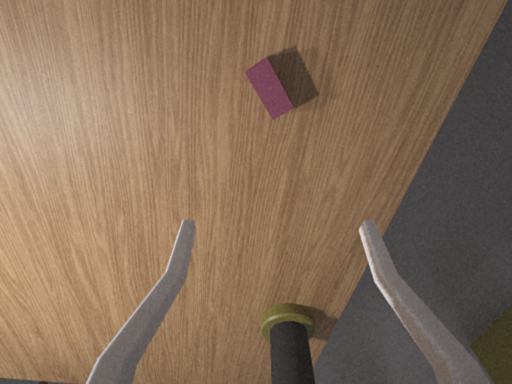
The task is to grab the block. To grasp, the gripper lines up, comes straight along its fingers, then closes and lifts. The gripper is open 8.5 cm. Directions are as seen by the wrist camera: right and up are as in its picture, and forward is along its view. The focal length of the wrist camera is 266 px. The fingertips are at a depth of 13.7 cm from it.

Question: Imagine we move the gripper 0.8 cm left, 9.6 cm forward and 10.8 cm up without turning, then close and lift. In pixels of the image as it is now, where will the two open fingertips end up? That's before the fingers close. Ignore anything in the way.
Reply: (210, 88) and (308, 88)

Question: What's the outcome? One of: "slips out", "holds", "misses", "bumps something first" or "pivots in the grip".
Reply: holds

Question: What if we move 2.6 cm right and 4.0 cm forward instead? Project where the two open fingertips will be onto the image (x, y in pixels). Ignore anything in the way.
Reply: (248, 217) and (376, 218)

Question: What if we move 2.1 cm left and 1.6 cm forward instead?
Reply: (164, 221) and (312, 222)
